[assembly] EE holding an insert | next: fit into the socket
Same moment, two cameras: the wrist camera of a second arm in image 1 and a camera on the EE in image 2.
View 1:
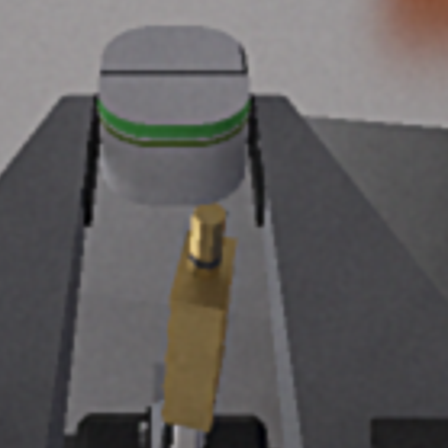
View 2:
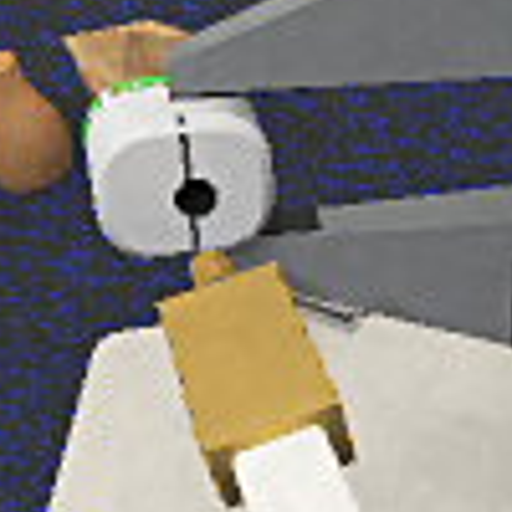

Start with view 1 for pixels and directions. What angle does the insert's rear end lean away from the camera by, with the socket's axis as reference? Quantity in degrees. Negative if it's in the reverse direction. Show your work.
Tip at (209, 212)
50 mm back along its center line: (192, 400)
If it were straight, that would be at (204, 392)
The difference has a component of 8.3 px closer to the camera
At about 4.62 px/mm, that's 8.3 / 4.62 = 1.8 mm
Its rear end leans asin(1.8 / 50) = 2° that way, so its tip points farther from the camera
So: -2

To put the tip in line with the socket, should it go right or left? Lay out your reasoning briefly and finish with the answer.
Tip at (209, 212), socket at (180, 161)
Gap along the axis ≈ 11.5 mm
Pushed straight in, it lands at (211, 161)
Its miss has a component of 31.0 px right
Scale that way ≈ 6.18 px/mm
Offset = 31.0 / 6.18 = 5.0 mm
So: left

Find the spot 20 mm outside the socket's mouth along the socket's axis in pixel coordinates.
(180, 248)

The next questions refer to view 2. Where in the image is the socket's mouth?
(196, 198)

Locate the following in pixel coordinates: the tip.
(209, 267)

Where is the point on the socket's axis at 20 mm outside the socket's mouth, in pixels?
(216, 266)

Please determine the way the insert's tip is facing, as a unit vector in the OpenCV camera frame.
[-0.27, -0.54, 0.80]

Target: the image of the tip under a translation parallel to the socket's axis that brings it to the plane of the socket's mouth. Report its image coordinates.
(198, 229)

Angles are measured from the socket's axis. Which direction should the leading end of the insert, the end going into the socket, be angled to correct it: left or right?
right

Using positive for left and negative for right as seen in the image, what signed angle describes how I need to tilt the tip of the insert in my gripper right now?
-2°

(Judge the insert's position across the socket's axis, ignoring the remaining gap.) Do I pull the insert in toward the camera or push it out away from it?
Pull it in toward the camera, 4.9 mm.
